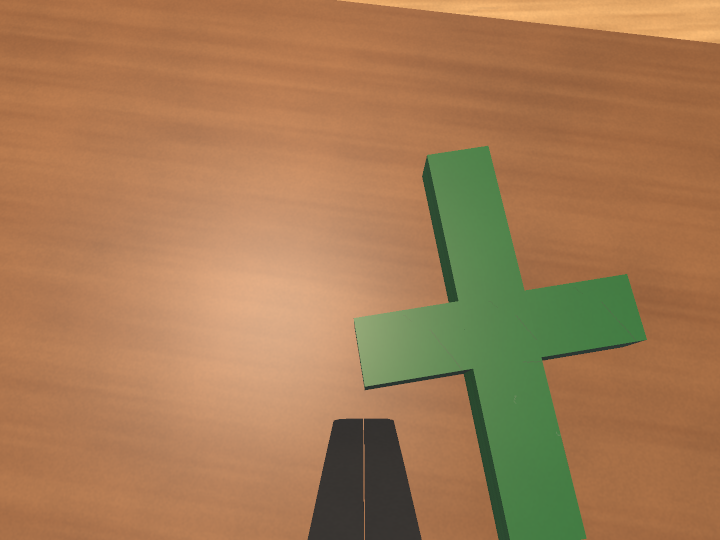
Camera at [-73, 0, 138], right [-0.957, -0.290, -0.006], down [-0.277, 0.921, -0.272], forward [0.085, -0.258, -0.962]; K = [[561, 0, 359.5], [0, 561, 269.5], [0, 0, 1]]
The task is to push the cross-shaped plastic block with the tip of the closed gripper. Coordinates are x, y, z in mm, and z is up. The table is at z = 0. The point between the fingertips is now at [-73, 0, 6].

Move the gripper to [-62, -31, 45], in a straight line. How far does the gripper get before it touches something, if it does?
All the way
